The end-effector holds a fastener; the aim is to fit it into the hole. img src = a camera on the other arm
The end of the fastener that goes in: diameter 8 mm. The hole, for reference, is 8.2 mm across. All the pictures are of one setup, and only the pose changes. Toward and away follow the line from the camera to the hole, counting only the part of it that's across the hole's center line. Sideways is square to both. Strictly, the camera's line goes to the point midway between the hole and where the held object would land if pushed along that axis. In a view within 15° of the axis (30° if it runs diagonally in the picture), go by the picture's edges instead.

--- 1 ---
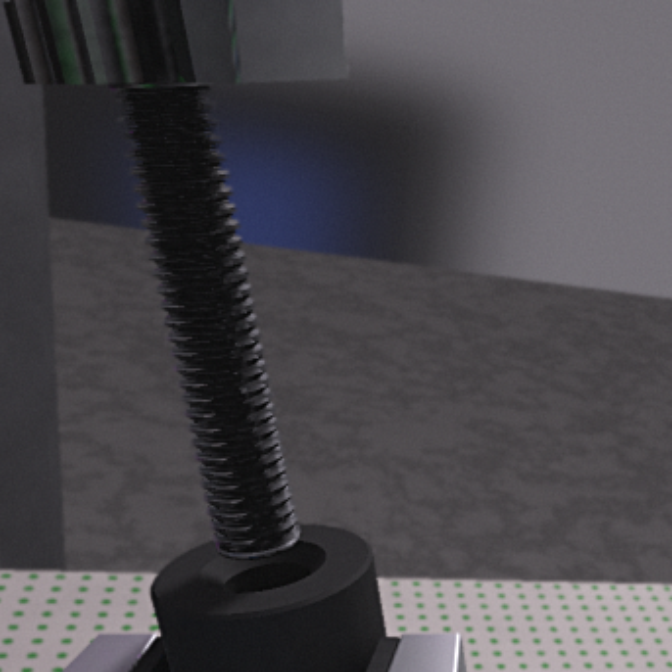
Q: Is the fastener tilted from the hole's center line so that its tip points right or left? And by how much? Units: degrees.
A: 0°
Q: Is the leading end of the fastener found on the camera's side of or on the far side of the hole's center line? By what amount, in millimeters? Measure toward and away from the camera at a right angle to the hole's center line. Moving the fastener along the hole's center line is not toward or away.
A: 0 mm
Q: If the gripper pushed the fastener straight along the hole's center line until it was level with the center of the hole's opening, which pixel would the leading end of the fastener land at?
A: (264, 565)
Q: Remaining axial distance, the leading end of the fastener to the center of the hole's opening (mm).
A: 2 mm

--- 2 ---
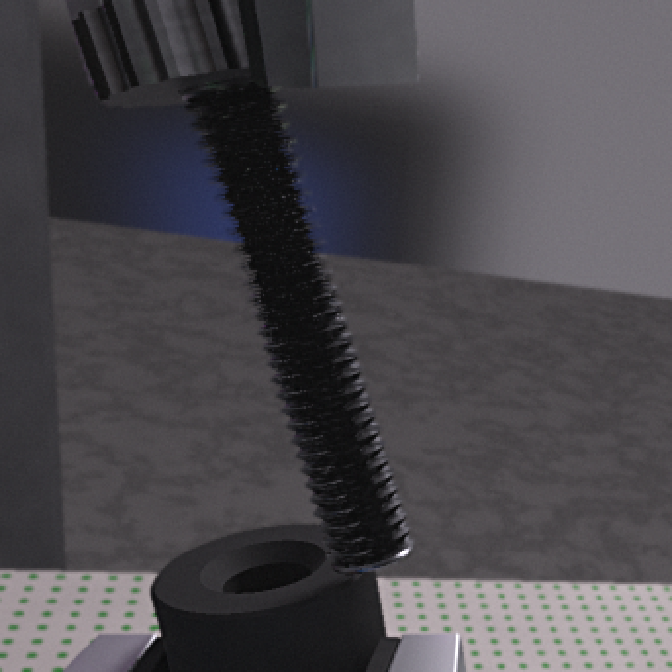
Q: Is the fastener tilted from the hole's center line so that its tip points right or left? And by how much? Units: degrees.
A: right, 7°
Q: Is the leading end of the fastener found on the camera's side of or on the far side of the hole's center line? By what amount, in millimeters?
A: camera's side, 9 mm
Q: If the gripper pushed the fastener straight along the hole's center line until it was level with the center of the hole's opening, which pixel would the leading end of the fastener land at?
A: (378, 582)
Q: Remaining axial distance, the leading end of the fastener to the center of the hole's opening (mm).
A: 2 mm

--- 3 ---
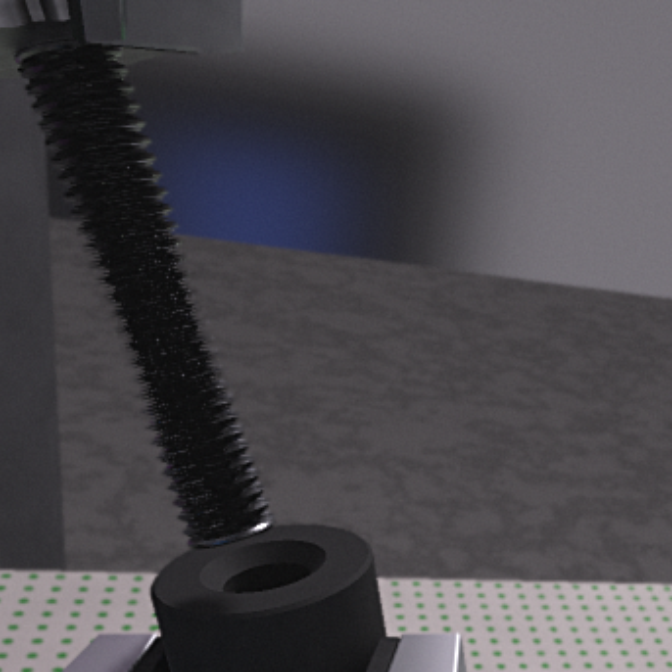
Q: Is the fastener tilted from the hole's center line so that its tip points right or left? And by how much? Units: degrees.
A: right, 6°
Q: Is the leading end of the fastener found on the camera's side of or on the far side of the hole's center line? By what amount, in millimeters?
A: camera's side, 5 mm
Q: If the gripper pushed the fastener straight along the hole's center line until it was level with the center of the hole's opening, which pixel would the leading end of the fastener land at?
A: (245, 591)
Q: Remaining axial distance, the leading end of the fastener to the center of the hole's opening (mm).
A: 6 mm

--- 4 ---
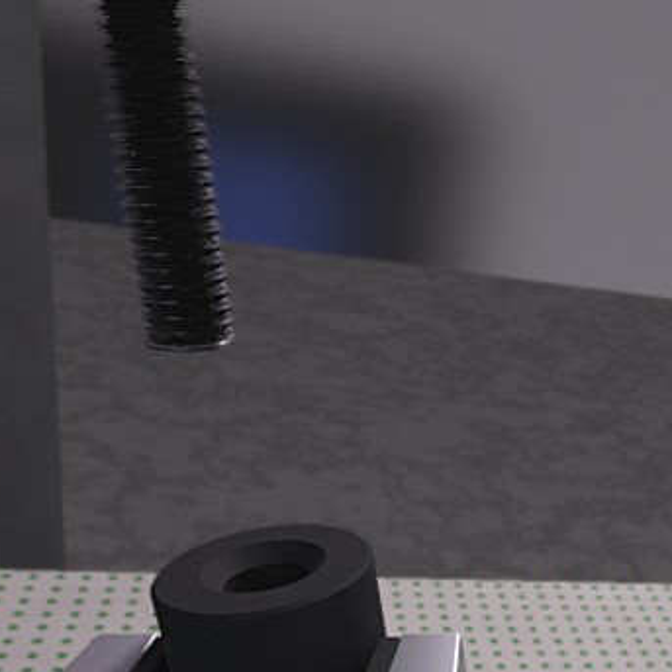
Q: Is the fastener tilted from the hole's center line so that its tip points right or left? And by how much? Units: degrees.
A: left, 4°
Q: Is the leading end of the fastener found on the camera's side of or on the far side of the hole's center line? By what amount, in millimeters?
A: far side, 5 mm
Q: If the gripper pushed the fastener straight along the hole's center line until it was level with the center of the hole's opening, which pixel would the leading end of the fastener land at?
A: (238, 551)
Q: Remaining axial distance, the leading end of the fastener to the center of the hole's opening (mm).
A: 21 mm

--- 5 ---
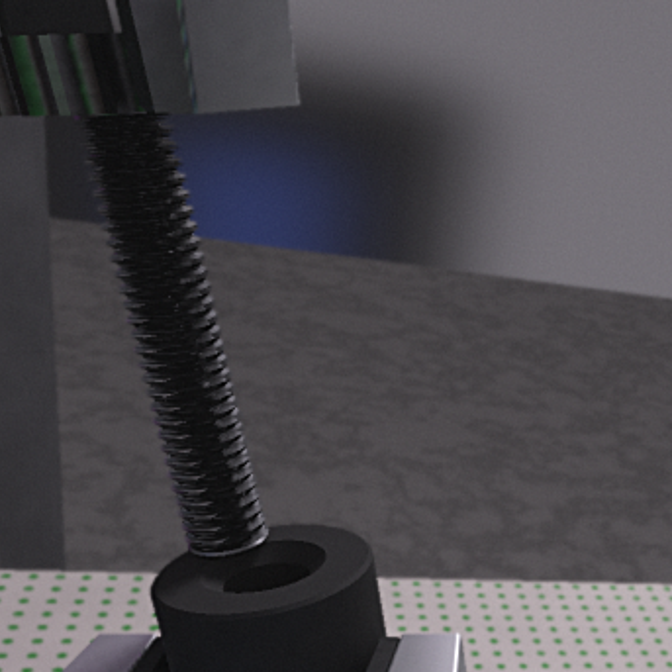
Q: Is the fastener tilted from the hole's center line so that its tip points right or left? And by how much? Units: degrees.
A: right, 1°
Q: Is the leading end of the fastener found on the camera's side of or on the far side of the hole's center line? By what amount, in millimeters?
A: far side, 7 mm
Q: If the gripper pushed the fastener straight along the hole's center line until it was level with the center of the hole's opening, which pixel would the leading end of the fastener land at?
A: (230, 545)
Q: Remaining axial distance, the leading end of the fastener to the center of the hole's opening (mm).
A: 0 mm

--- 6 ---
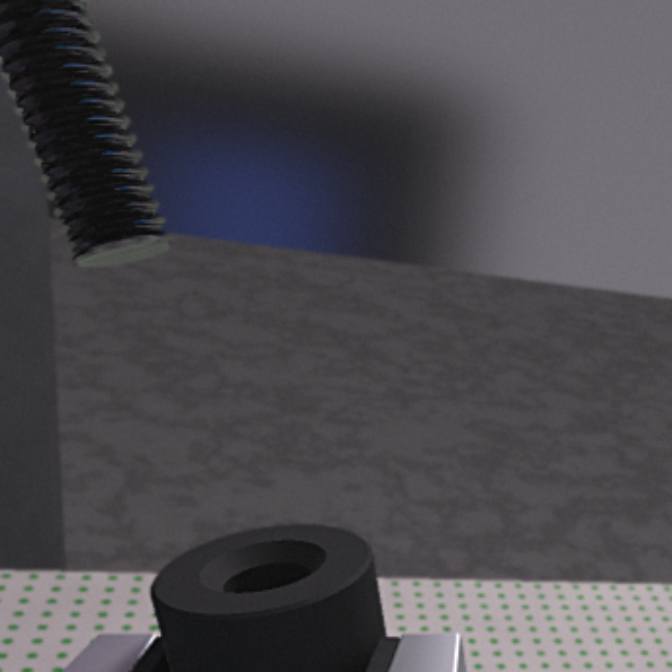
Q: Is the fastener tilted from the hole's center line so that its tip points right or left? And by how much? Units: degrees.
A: right, 7°
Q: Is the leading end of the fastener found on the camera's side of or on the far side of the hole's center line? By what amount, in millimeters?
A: camera's side, 1 mm
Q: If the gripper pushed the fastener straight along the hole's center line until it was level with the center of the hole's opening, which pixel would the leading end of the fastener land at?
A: (203, 580)
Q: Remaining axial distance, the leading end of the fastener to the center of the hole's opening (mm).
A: 31 mm

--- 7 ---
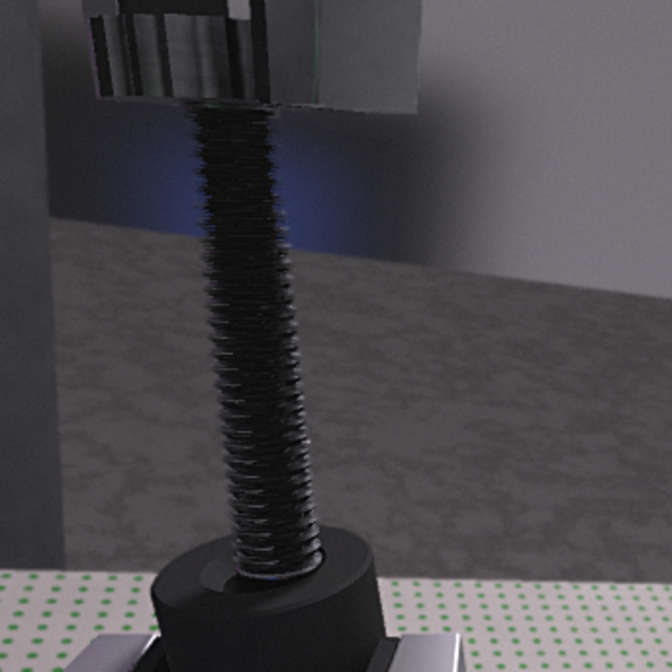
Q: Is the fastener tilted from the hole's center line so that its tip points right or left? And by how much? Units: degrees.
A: left, 5°
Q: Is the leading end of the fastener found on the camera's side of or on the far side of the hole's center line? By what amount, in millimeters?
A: camera's side, 3 mm
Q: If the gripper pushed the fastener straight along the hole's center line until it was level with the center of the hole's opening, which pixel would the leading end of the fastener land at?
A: (280, 573)
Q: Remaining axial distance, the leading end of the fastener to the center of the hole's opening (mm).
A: 1 mm

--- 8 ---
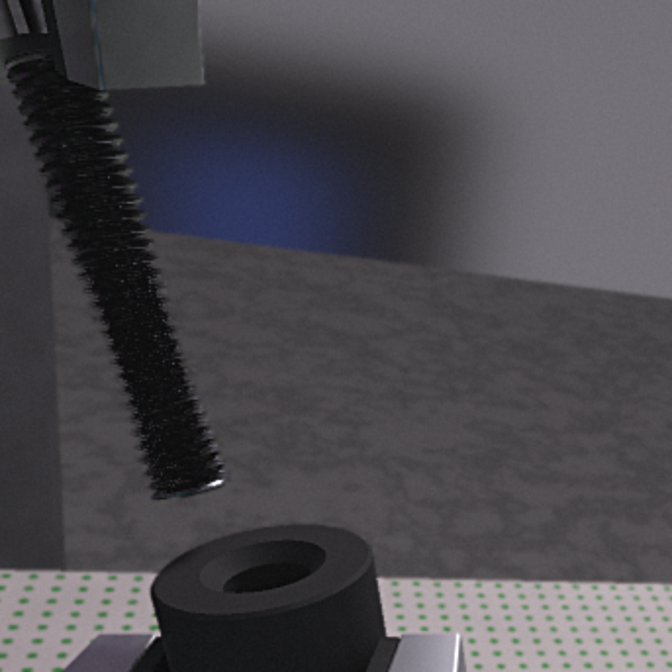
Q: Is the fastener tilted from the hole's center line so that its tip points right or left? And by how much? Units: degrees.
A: right, 5°
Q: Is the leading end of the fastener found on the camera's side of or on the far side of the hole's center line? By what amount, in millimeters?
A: far side, 10 mm
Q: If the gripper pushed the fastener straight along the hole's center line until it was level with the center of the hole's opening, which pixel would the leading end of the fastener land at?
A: (203, 537)
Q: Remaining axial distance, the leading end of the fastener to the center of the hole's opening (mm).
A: 5 mm
